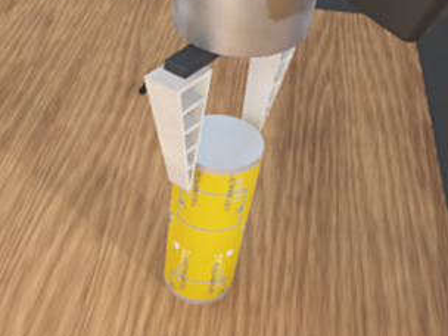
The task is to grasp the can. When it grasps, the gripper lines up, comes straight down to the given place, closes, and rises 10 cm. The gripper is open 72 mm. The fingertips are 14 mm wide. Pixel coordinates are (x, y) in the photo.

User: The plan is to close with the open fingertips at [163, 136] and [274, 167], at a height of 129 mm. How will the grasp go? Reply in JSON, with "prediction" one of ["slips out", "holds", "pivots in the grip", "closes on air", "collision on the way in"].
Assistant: {"prediction": "holds"}
